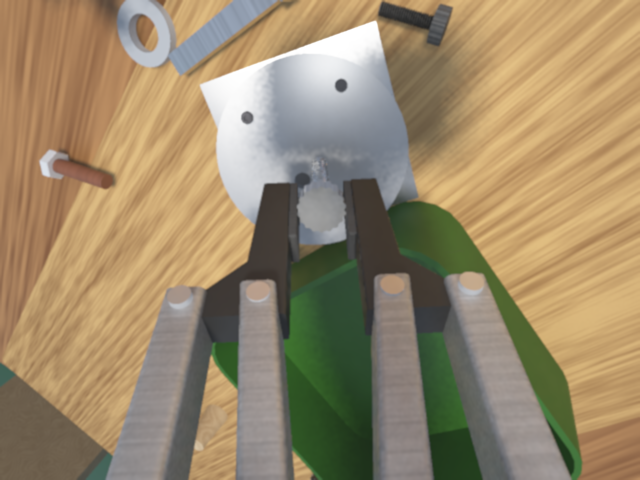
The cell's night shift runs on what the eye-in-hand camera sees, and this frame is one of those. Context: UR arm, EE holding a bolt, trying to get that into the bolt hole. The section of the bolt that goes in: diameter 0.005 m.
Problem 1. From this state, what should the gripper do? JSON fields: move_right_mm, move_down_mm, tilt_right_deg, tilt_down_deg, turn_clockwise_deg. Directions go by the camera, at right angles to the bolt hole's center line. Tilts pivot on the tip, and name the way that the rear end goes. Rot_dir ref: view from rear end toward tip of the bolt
{"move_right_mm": -6.1, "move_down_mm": 7.8, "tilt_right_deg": -2, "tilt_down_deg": -3, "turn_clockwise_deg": 0}
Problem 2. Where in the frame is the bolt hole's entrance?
(302, 180)
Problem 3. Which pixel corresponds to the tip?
(319, 163)
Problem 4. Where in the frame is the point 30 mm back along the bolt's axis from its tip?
(320, 196)
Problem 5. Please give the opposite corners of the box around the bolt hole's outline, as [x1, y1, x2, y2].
[294, 172, 310, 188]
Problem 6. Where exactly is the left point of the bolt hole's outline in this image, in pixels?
(294, 180)
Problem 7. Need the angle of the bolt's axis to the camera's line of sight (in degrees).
16°
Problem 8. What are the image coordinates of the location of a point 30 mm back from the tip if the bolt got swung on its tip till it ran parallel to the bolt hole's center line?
(316, 190)
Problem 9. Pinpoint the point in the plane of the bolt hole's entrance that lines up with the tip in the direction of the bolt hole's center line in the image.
(319, 158)
